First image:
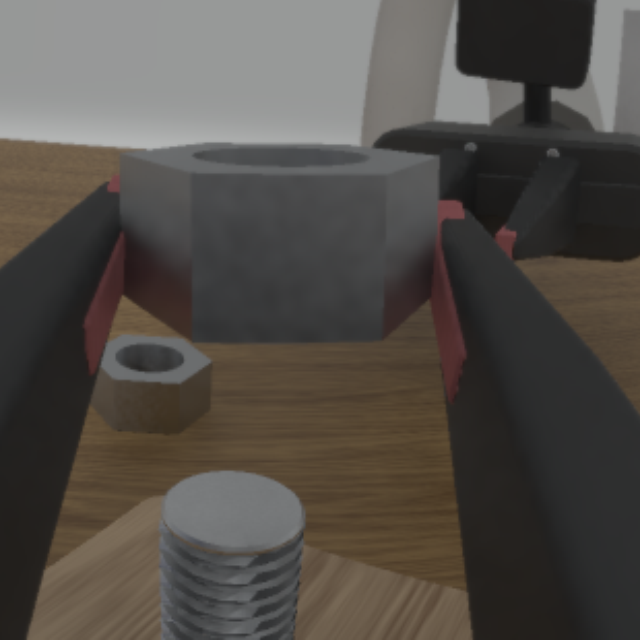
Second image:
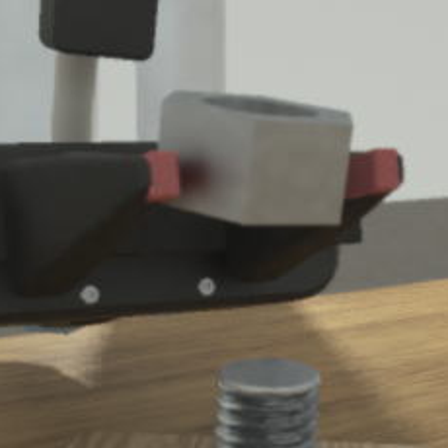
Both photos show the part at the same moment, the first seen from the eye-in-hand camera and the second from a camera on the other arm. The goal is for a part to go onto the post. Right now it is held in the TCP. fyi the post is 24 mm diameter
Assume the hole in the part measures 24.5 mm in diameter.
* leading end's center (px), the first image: (279, 299)
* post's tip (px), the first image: (233, 506)
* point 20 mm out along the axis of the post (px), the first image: (238, 400)
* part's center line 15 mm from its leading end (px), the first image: (280, 195)
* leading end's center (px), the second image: (249, 203)
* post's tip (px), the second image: (268, 372)
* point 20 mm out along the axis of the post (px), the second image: (271, 285)
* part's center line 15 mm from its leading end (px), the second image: (257, 132)
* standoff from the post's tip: 38.0 mm
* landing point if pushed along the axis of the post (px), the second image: (244, 371)
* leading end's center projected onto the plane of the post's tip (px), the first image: (264, 517)
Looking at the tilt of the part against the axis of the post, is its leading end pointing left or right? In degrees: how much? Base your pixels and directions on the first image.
3° right
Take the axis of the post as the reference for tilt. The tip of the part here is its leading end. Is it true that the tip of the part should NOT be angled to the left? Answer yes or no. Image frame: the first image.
no
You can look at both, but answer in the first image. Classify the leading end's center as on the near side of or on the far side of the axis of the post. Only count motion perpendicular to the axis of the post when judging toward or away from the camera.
near side
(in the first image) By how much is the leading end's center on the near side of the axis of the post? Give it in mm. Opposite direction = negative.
2.4
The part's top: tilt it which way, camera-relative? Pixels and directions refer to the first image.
Toward the camera.
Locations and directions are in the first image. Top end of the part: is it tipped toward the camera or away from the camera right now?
away
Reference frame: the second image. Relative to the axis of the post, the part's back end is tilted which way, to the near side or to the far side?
near side
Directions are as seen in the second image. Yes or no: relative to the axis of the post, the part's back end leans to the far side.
no
